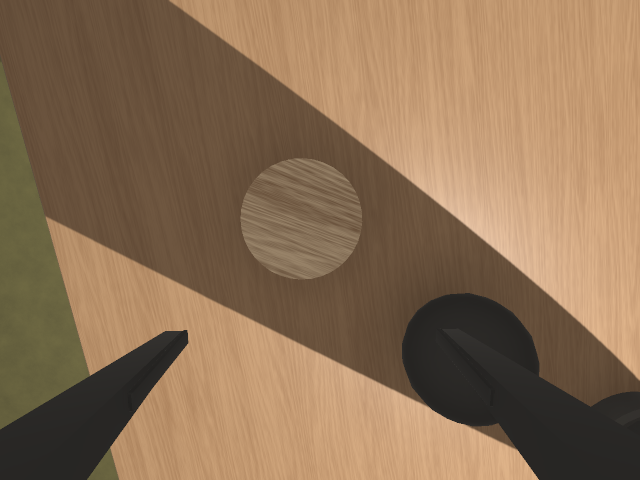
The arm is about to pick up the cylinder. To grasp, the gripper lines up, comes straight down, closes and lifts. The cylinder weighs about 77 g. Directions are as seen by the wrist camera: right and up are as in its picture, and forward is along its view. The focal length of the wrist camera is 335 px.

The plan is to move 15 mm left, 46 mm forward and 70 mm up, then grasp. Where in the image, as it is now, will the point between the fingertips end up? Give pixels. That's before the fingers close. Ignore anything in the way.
[286, 182]

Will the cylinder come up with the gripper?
No

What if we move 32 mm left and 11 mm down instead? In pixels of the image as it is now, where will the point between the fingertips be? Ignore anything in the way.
[232, 361]

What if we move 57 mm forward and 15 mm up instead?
[315, 281]

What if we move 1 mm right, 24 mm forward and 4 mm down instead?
[315, 330]

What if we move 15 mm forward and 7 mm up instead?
[313, 310]

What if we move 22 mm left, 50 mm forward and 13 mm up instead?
[275, 285]

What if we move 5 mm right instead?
[325, 335]

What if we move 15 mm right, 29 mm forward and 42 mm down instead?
[344, 403]

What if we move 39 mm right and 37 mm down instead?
[410, 426]
